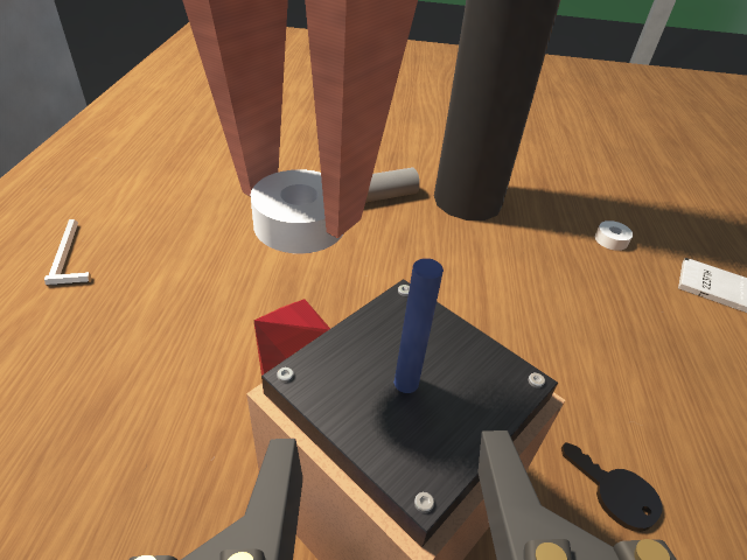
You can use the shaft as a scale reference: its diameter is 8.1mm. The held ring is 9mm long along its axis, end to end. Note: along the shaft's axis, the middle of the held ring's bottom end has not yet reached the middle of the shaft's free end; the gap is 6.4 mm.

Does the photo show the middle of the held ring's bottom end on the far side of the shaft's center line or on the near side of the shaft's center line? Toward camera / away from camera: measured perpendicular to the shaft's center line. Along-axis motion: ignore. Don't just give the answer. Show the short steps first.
Lower end at (300, 225), shaft at (428, 266)
Gap along the axis ≈ 6.4 mm
Pushed straight on, it lands at (300, 244)
Its miss has a component of 12.1 px to the far side
Scale that way ≈ 2.42 px/mm
Offset = 12.1 / 2.42 = 5.0 mm
Answer: Far side
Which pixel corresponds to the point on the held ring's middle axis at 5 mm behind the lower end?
(299, 209)
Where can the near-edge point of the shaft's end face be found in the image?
(428, 275)
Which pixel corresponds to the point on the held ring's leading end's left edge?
(254, 222)
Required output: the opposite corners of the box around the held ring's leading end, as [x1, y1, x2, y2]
[253, 200, 345, 254]
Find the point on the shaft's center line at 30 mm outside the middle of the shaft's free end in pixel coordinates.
(447, 164)
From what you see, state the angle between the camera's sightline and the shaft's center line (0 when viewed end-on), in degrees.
50°
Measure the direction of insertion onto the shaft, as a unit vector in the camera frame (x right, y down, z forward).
[-0.07, 0.73, 0.68]
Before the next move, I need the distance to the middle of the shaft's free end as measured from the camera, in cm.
13.7 cm
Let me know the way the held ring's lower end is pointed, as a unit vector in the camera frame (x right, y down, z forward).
[-0.07, 0.73, 0.68]
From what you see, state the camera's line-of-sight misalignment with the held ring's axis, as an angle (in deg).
54°
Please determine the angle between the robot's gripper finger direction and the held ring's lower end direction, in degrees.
1°
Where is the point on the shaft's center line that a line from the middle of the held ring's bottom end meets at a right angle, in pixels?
(431, 247)
